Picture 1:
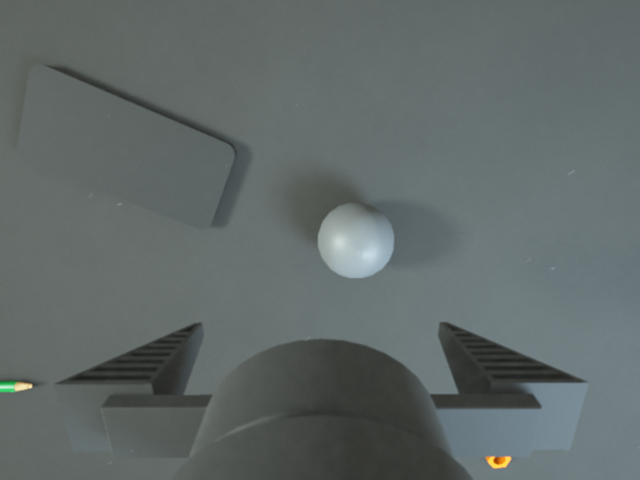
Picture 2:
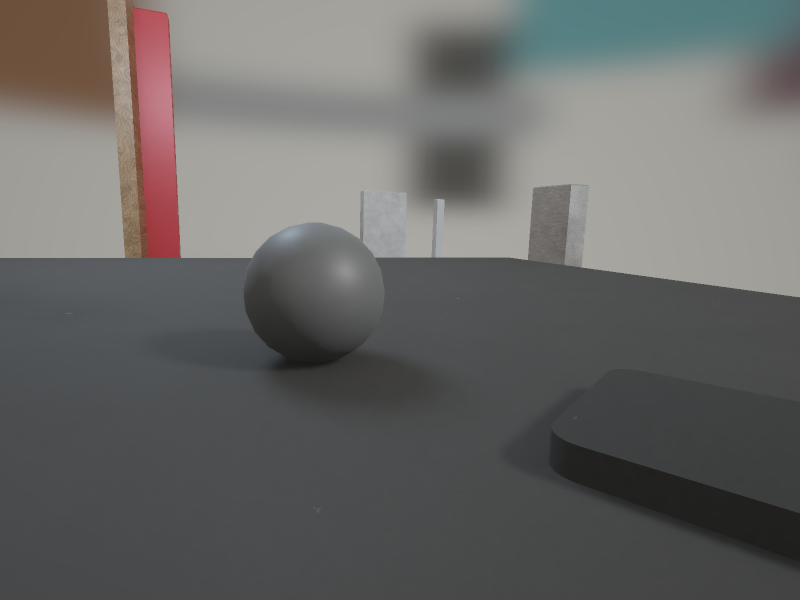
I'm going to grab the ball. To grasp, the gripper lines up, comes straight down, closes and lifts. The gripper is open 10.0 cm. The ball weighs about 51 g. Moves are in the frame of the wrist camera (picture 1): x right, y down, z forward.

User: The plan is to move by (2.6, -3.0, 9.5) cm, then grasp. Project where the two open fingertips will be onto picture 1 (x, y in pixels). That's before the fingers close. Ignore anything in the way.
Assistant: (284, 252) and (433, 252)

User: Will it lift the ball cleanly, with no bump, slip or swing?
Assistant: No.

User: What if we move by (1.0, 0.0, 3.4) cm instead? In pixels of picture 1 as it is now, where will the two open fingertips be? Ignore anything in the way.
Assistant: (242, 314) and (438, 313)

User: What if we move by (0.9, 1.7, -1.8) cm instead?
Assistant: (213, 385) and (477, 384)

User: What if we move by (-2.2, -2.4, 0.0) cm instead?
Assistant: (150, 272) and (386, 271)

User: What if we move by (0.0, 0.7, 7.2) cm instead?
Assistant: (238, 314) and (402, 313)
